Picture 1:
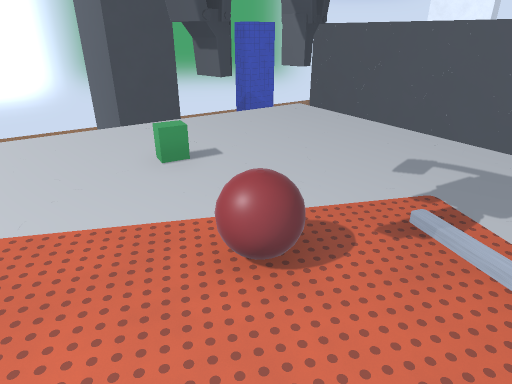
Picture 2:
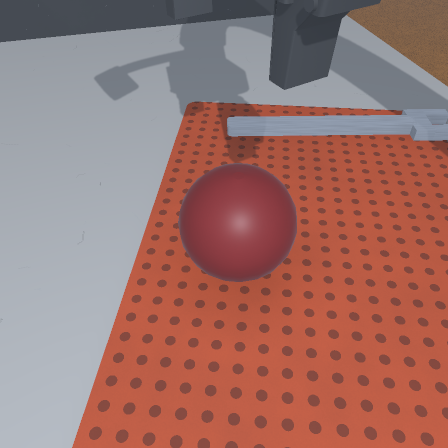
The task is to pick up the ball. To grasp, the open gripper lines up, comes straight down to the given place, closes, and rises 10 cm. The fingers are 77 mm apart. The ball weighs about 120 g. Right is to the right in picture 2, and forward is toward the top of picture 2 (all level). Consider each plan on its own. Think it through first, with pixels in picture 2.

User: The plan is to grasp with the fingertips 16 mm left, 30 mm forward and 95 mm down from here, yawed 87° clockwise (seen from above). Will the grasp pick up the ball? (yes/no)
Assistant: Open fingertips: [155, 195] and [255, 153]
Their height above the table: 52 mm
Way in: clear.
The fingers overlap it by 11 mm from their tips.
They meet a corner or a slope.
That's too steep for friction to hold.
Answer: no

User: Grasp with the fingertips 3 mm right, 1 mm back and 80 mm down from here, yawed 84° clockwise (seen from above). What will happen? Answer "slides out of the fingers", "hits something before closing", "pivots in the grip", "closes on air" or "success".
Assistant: Open fingertips: [184, 212] and [289, 160]
Their height above the table: 67 mm
Way in: clear.
The fingers overlap it by 6 mm from their tips.
They meet a corner or a slope.
That's too steep for friction to hold.
Answer: slides out of the fingers
